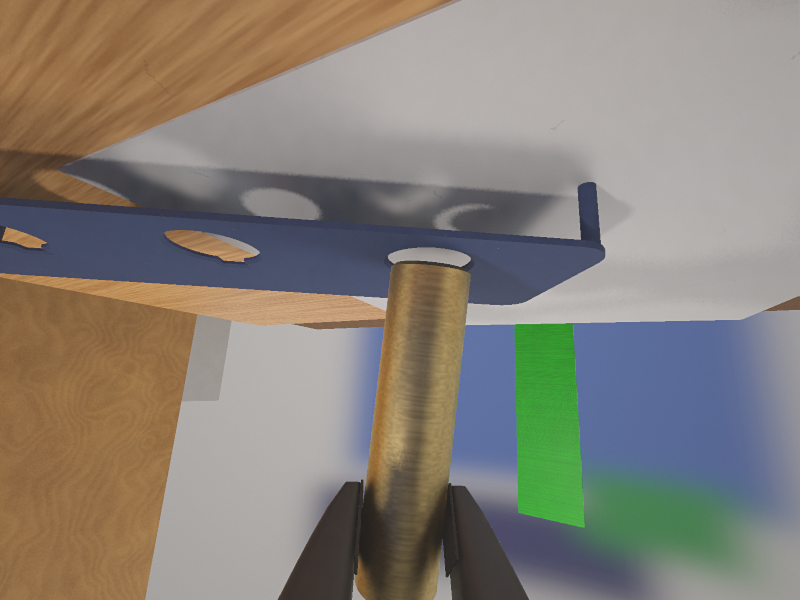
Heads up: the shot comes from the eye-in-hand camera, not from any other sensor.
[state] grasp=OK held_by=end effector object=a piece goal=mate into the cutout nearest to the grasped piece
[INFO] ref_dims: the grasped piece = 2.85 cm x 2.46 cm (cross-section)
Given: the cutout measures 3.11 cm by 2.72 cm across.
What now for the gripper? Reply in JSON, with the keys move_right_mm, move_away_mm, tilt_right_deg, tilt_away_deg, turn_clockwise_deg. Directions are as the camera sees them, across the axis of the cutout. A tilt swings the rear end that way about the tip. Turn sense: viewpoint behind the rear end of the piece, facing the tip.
{"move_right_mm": -0.8, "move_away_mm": 5.2, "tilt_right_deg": 4, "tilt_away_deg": -10, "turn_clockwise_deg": 0}

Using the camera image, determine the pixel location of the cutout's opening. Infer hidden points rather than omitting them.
(428, 264)

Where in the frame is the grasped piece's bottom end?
(431, 267)

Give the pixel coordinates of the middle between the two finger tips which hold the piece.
(403, 493)

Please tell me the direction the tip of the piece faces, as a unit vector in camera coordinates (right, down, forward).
[0.12, -0.99, 0.05]

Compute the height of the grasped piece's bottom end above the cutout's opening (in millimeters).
2.9 mm

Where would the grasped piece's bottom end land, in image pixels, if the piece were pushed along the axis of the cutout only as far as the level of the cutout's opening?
(431, 258)

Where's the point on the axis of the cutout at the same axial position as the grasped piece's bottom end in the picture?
(428, 272)
